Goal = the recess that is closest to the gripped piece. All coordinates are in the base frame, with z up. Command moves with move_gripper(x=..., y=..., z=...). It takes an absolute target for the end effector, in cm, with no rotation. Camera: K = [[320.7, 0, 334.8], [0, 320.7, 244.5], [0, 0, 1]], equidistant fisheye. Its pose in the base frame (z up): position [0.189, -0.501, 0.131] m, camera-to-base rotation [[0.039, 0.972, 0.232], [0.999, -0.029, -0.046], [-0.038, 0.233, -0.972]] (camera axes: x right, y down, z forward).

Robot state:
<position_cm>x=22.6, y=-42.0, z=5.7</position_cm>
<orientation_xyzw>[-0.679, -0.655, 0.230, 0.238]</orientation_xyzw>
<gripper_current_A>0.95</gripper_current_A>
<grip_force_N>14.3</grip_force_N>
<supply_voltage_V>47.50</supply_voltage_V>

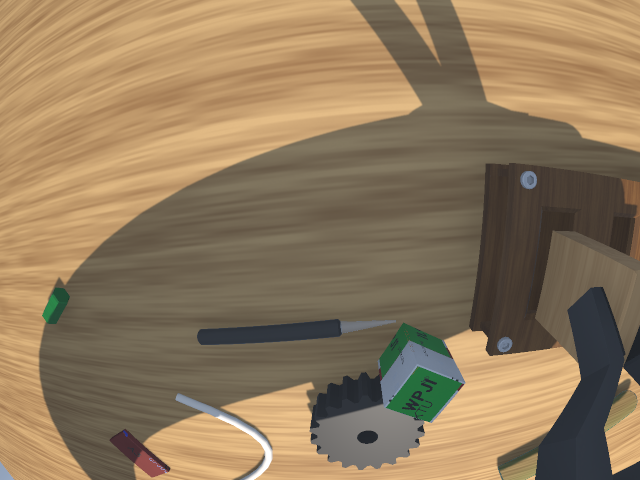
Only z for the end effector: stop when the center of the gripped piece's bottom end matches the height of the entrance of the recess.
move_gripper(x=22.6, y=-42.0, z=5.6)
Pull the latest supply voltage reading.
47.50 V
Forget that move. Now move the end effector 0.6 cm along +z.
move_gripper(x=22.6, y=-42.0, z=6.3)
